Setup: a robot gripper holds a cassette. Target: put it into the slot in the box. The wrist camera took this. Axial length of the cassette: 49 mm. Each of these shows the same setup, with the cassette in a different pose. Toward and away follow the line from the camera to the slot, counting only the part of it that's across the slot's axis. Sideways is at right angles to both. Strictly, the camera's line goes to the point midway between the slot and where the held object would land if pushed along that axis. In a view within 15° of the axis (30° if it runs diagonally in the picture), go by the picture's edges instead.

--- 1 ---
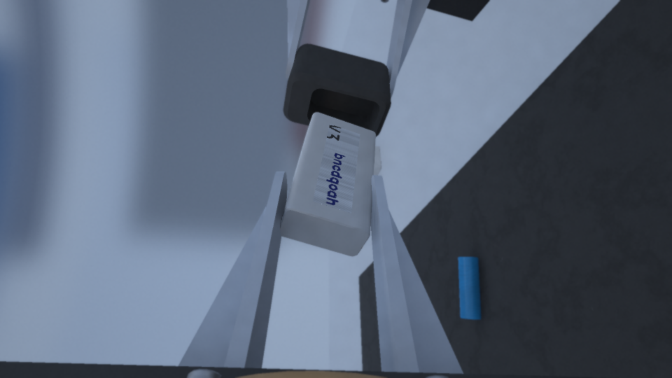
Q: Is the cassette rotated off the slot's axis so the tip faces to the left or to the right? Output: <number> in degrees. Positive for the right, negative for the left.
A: 3
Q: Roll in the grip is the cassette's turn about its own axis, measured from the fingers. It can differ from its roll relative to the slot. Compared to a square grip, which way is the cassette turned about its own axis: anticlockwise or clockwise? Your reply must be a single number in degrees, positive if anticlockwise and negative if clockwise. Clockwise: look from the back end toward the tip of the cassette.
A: -16
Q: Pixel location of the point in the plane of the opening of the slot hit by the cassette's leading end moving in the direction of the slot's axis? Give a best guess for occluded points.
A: (343, 107)
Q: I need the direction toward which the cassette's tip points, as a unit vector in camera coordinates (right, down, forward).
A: [0.11, -0.69, 0.71]

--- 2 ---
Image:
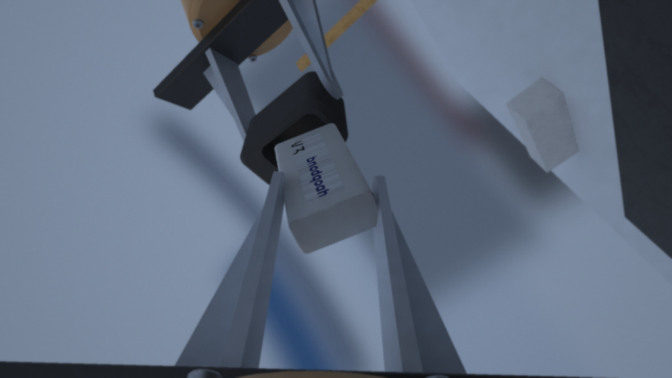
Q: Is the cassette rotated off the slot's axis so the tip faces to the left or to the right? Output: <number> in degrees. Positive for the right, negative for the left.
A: -10
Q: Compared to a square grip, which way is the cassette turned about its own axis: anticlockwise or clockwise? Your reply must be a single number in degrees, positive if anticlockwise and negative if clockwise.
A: 20
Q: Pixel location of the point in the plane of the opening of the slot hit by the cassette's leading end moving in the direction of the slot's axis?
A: (309, 140)
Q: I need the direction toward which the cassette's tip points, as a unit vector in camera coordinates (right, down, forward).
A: [-0.22, -0.53, 0.82]

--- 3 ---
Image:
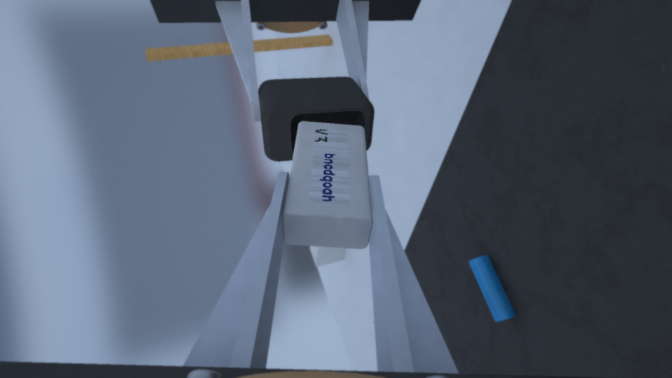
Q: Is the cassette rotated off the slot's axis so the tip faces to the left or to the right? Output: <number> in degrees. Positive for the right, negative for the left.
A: 14
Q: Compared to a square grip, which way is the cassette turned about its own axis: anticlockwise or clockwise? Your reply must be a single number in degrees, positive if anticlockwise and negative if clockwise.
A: -3
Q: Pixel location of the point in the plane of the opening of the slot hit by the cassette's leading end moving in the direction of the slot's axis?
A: (328, 134)
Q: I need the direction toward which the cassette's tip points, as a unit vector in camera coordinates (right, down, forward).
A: [0.01, -0.66, 0.75]

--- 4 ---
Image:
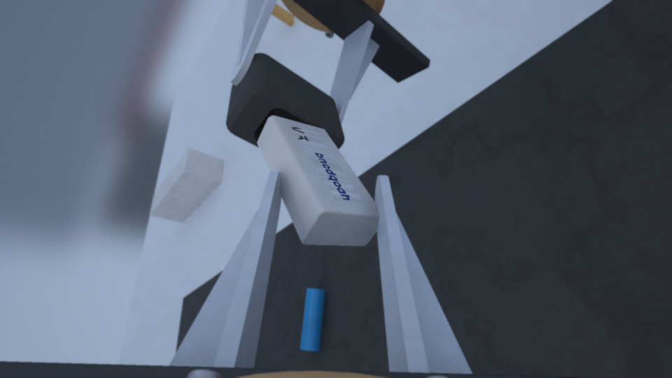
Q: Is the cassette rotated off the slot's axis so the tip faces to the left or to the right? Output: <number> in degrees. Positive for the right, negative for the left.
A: -16
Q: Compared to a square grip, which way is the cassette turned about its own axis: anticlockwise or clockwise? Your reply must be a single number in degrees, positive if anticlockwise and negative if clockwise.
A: -29
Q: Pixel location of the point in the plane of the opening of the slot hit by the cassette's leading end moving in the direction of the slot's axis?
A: (291, 131)
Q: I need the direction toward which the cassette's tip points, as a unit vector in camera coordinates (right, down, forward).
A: [-0.40, -0.65, 0.64]

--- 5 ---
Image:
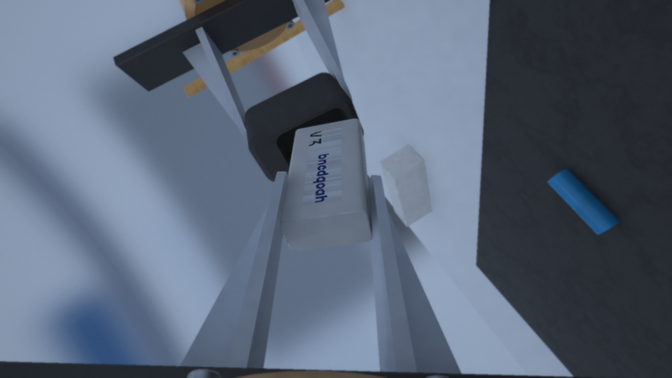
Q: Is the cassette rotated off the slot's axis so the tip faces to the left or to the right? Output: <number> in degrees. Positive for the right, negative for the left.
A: 16
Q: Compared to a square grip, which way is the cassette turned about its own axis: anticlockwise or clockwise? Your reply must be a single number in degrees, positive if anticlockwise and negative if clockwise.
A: 15
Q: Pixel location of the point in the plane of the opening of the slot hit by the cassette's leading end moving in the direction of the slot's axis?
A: (328, 133)
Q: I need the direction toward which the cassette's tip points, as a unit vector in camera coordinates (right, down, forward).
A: [0.01, -0.66, 0.75]

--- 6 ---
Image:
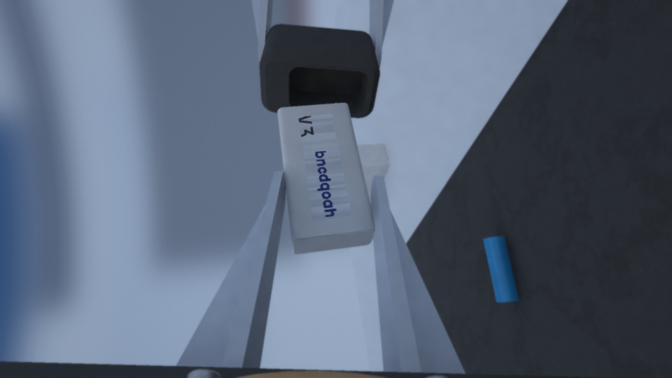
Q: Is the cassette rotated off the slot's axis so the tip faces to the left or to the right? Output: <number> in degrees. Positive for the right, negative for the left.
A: -8
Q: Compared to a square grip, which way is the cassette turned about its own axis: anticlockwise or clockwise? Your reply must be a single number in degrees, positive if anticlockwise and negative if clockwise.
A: -2
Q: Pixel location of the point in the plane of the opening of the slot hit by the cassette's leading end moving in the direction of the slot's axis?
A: (313, 102)
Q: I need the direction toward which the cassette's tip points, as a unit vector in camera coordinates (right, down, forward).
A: [-0.16, -0.88, 0.45]

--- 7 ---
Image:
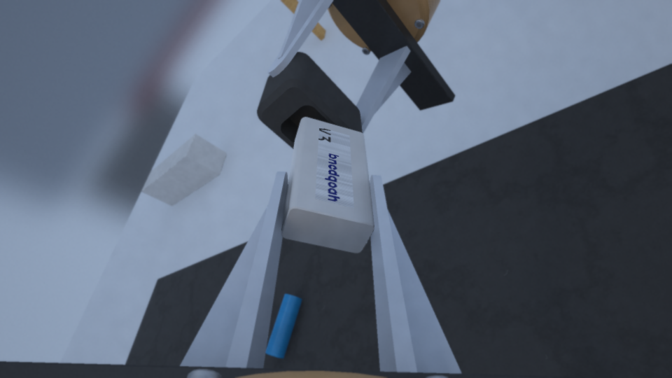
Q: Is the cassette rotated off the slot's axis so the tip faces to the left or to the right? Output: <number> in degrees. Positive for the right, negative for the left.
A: 0
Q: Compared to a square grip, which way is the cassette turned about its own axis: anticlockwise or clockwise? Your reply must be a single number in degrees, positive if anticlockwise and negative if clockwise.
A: -16
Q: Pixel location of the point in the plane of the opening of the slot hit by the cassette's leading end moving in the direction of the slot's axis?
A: (329, 129)
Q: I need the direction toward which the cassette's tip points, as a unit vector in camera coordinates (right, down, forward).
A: [0.00, -0.65, 0.76]

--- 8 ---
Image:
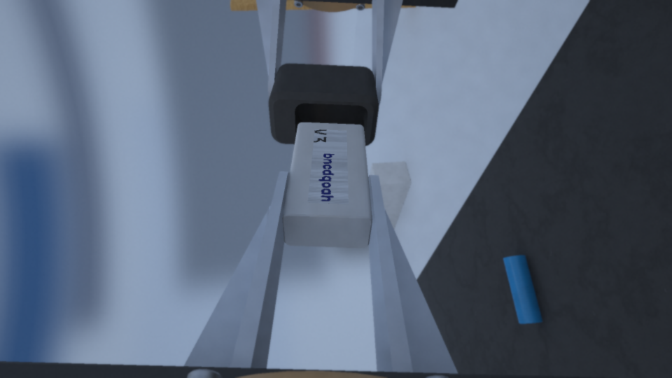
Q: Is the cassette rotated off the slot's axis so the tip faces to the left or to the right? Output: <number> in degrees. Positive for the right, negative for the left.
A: 0
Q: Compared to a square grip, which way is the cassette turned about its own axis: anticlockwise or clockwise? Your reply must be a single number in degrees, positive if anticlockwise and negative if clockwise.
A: 0
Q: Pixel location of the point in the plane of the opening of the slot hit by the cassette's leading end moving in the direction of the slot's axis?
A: (331, 123)
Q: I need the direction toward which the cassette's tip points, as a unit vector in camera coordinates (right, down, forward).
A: [0.01, -0.66, 0.75]
